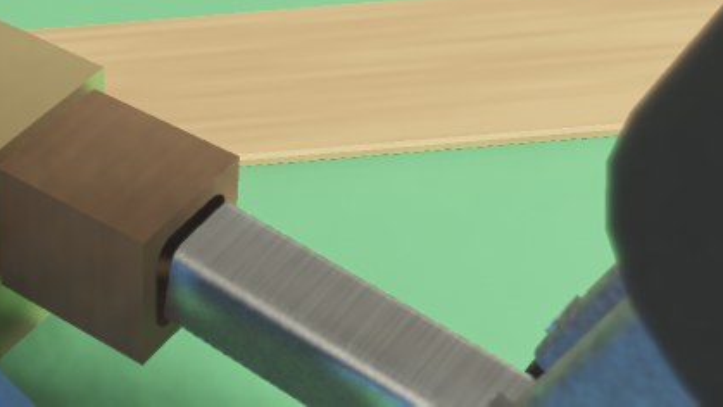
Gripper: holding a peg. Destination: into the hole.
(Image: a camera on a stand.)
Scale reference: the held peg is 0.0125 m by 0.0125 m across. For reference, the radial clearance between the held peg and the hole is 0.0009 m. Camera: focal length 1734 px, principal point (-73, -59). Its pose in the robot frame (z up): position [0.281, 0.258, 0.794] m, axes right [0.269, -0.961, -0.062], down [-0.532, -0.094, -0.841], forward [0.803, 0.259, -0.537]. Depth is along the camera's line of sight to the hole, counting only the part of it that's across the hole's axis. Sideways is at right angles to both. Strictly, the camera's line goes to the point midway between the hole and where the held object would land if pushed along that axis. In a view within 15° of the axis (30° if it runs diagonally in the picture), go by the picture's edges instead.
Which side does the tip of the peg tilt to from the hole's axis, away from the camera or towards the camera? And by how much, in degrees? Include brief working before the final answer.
If it were straight, the peg would be seen about 66° from end-on
It's seen about 71° from end-on
Its tail end leans 71 - 66 = 5° away from the camera, so its tip points towards the camera
Answer: 5° towards
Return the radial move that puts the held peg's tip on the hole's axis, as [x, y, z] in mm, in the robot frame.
[0.0, 0.0, -0.6]
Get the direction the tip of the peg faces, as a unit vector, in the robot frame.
[0.43, 0.89, 0.11]
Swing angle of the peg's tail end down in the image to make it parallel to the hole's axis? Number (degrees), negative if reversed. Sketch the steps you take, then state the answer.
Tip at (197, 259)
30 mm back along its center line: (422, 395)
If it were straight, that would be at (425, 377)
The difference has a component of 17.1 px down in the image
At about 9.12 px/mm, that's 17.1 / 9.12 = 1.9 mm
Its tail end leans asin(1.9 / 30) = 4° that way, so its tip points up in the image
Answer: -4
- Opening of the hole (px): (191, 260)
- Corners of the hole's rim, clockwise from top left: (156, 248), (226, 184), (223, 271), (155, 337)
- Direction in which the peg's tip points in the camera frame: [-0.75, -0.40, 0.52]
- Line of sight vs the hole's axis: 66°
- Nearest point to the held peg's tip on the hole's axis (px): (197, 263)
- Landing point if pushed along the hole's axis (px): (191, 256)
